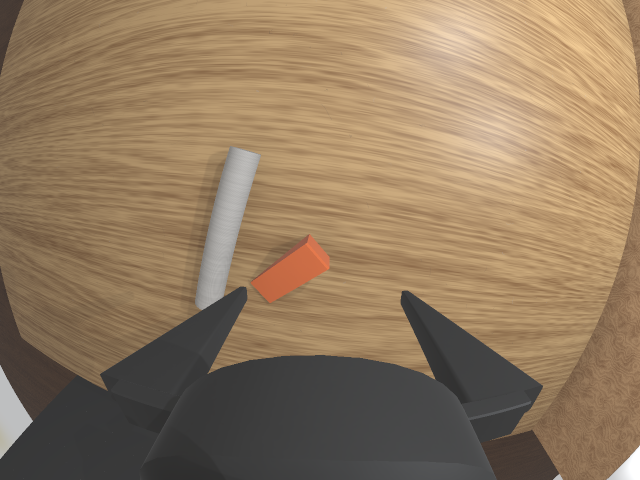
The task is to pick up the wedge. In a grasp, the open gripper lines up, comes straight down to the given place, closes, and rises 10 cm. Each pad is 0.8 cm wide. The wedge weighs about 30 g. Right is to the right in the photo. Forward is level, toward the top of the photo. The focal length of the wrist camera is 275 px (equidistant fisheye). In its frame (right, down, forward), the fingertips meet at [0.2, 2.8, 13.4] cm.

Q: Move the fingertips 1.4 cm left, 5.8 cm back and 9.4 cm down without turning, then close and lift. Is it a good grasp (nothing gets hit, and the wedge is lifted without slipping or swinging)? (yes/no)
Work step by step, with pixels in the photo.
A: Open fingertips: [266, 304] and [352, 307]
Their height above the table: 1.9 cm
Way in: clear.
Between the pads: nothing. They close 1.1 cm short of it.
Answer: no

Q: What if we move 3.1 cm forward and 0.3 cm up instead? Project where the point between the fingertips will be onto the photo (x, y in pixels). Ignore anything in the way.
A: [324, 237]

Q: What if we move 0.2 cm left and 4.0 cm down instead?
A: [320, 267]

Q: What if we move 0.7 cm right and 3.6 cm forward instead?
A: [340, 225]

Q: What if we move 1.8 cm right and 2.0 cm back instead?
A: [358, 330]
